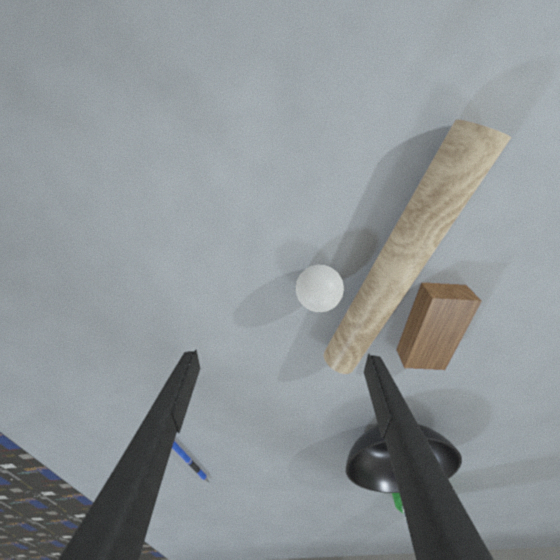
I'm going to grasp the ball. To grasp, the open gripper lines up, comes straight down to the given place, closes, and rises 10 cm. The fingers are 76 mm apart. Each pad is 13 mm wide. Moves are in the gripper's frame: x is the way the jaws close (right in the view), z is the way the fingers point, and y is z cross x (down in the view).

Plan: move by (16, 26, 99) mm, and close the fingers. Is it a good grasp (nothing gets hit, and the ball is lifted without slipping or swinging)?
Yes.

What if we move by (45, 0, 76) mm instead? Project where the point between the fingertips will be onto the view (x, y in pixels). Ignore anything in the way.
(350, 276)

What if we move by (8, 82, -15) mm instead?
(294, 482)

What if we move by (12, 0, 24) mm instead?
(305, 326)

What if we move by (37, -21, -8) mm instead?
(375, 340)

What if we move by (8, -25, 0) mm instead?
(301, 318)

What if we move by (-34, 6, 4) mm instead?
(210, 362)

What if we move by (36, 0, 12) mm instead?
(356, 343)

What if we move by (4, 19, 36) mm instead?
(289, 336)
